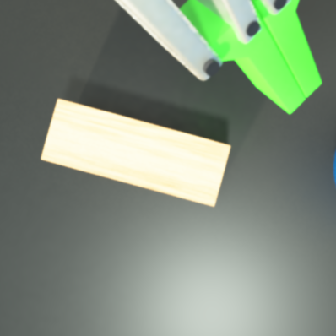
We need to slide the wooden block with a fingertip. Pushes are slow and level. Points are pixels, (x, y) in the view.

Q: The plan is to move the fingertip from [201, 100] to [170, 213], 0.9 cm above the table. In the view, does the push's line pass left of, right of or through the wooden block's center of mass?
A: Right of it

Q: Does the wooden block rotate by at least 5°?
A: Yes.
